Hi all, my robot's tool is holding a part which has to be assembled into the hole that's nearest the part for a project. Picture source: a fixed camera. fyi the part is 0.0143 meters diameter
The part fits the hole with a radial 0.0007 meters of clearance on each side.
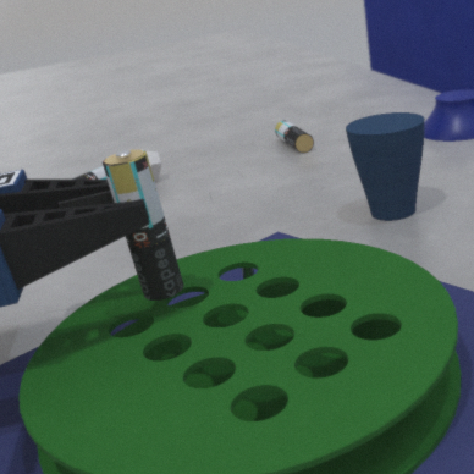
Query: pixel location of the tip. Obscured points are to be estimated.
(164, 290)
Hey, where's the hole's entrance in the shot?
(187, 296)
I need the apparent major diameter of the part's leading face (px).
41 px
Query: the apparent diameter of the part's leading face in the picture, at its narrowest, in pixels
18 px
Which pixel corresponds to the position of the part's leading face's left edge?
(144, 296)
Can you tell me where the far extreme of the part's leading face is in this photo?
(162, 281)
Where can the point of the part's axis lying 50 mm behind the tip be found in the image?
(124, 156)
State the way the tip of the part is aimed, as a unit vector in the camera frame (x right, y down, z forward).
[0.18, 0.89, 0.43]
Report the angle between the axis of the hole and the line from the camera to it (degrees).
64 degrees
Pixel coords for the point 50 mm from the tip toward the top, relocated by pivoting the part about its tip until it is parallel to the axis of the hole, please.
(129, 154)
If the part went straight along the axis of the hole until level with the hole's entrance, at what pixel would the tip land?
(168, 305)
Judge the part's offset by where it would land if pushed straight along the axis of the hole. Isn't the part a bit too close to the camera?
Yes
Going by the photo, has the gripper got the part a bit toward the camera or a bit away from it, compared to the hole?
A bit toward the camera, 3 mm.
